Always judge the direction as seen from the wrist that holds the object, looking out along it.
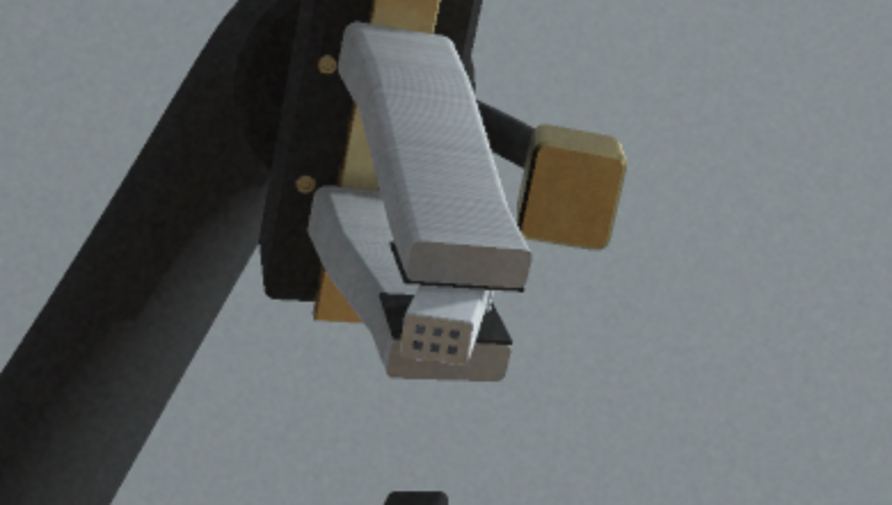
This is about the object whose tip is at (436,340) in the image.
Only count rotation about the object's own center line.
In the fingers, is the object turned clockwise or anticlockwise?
clockwise
